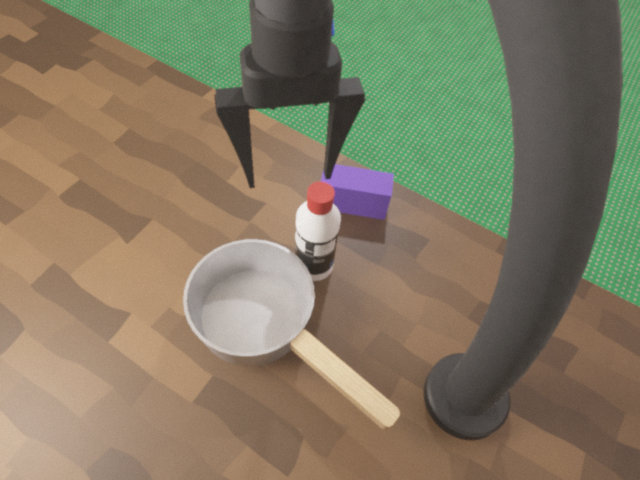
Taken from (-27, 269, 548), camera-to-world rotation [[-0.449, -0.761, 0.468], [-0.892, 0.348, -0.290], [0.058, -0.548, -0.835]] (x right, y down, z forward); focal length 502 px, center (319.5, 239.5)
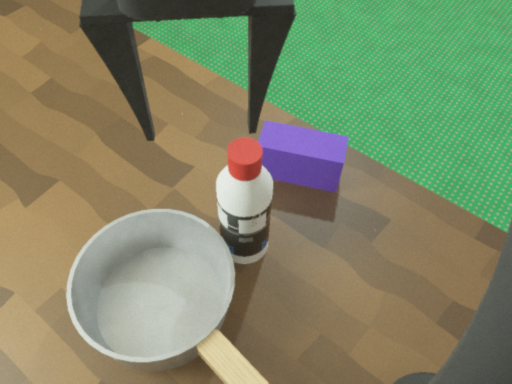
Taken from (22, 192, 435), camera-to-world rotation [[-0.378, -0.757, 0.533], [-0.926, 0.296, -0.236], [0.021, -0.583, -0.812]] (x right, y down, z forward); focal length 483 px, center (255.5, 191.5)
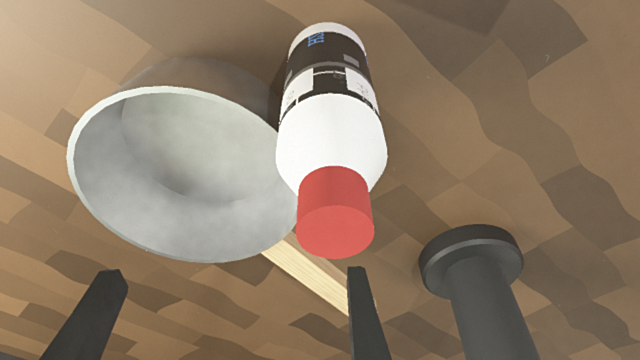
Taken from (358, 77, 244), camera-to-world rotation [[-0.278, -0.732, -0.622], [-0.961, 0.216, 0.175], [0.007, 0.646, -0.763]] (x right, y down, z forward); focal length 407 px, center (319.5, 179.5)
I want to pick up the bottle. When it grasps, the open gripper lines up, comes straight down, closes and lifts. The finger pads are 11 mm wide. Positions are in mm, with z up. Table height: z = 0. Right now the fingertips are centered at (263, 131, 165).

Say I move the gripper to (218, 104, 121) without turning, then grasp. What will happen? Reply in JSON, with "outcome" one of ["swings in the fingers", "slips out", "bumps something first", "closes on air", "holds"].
{"outcome": "closes on air"}
